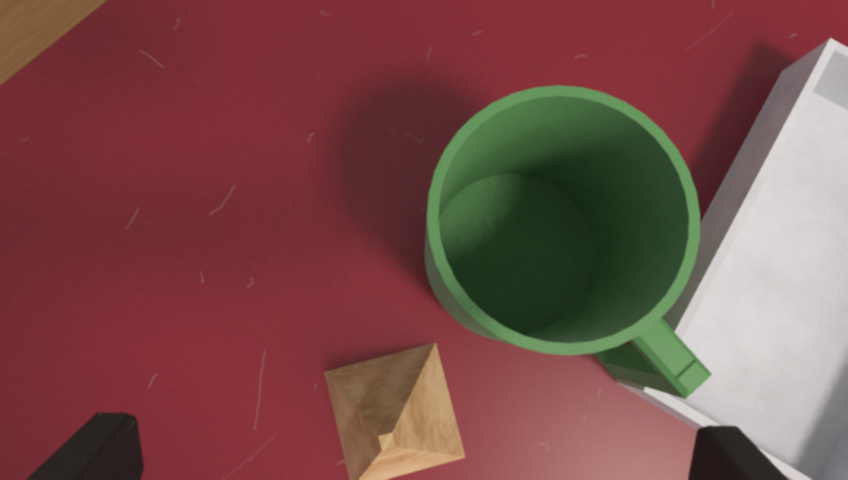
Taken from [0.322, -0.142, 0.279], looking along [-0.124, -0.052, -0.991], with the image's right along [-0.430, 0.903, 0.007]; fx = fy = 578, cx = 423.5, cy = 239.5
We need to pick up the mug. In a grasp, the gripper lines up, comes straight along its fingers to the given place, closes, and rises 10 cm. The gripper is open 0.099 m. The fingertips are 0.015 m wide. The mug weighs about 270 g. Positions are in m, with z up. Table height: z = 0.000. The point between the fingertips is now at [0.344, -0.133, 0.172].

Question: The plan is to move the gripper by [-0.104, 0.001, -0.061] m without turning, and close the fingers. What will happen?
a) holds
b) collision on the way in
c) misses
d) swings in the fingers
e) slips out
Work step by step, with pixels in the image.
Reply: Open fingertips: [405, 83] and [728, 90]
Their height above the table: 0.110 m
Way in: clear.
Between the pads: nothing. They close 0.004 m short of it.
Answer: c

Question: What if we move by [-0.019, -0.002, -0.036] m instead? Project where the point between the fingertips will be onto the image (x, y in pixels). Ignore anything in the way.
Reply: [444, 339]

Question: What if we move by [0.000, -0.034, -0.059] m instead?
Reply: [309, 348]

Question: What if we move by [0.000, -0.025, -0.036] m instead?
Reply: [325, 370]
